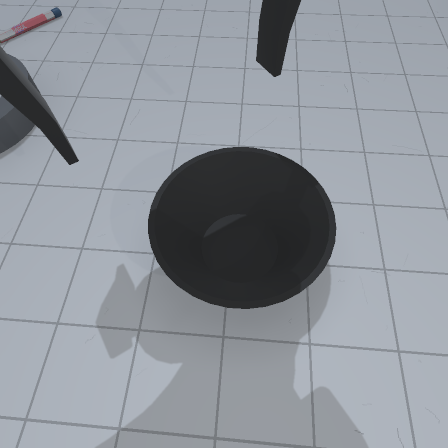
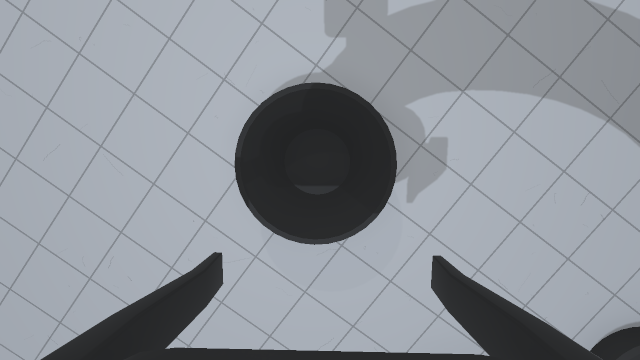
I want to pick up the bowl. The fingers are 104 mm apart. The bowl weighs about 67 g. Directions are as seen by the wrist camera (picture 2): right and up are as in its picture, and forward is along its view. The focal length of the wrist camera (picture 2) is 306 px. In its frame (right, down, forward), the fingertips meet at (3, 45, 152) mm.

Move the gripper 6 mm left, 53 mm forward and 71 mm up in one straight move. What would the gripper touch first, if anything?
The bowl

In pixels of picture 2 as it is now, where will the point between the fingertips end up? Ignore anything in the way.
(315, 141)

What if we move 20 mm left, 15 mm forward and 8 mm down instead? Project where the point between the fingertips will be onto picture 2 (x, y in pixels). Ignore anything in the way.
(289, 276)

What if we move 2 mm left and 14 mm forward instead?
(322, 262)
